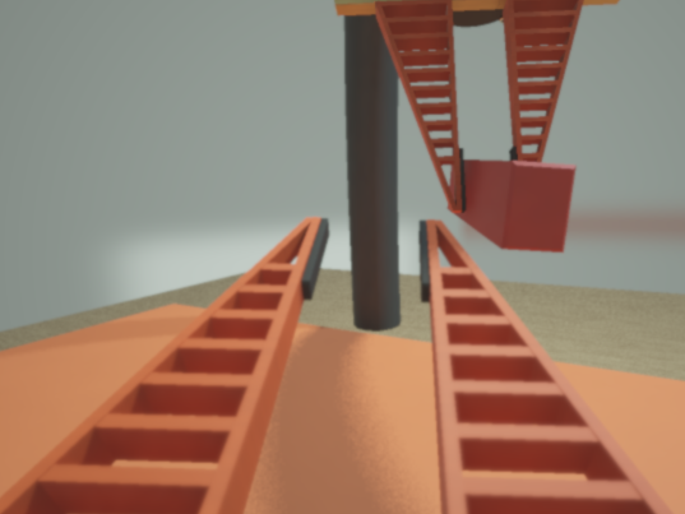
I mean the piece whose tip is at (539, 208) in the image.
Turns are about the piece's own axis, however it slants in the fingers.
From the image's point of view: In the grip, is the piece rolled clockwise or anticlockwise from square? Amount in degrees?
Clockwise, 6°
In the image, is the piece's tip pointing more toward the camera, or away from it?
Toward
